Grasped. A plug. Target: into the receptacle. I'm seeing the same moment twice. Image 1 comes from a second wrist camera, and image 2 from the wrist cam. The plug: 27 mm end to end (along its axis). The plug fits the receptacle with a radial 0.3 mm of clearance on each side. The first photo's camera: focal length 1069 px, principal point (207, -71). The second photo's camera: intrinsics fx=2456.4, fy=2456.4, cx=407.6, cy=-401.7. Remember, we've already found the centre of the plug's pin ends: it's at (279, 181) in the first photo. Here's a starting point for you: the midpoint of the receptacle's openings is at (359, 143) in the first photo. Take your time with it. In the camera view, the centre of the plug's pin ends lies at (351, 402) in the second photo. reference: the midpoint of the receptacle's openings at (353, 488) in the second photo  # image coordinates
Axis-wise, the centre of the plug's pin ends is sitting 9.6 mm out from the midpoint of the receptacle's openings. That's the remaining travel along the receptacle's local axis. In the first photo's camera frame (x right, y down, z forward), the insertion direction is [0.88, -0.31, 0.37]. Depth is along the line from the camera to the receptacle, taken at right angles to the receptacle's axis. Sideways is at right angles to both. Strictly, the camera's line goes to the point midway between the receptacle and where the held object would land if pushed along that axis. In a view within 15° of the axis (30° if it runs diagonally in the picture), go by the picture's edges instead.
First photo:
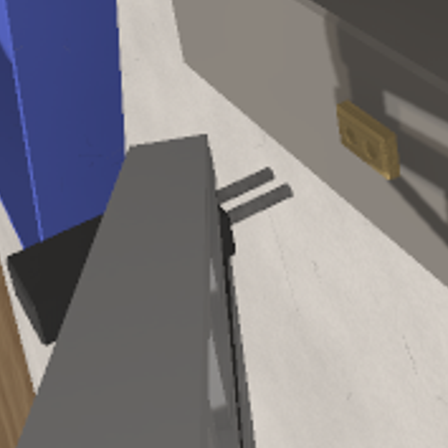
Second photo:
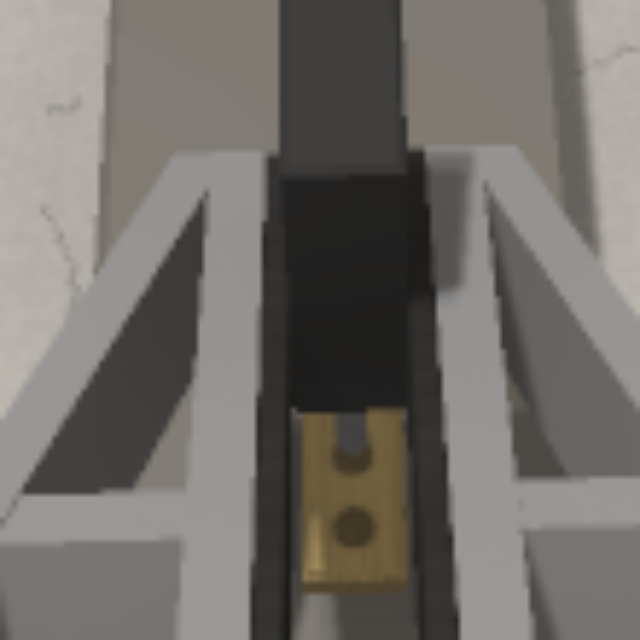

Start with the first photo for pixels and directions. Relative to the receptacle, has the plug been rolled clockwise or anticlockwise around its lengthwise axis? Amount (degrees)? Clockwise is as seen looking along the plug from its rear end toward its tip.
0°

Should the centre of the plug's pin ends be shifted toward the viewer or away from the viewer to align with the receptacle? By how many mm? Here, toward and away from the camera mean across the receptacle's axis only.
0 mm

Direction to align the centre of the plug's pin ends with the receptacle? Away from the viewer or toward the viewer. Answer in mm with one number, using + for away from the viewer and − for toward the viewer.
0

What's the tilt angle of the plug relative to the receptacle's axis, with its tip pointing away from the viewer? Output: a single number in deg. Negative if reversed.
0

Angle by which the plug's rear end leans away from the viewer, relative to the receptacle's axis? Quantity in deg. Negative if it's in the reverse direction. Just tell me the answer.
0
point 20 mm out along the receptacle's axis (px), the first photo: (185, 223)
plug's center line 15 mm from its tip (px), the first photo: (142, 245)
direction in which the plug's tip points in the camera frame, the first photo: [0.88, -0.31, 0.37]
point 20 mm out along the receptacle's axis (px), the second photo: (349, 285)
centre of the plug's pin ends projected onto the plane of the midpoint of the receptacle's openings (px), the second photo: (353, 493)
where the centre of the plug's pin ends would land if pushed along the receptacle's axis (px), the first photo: (360, 143)
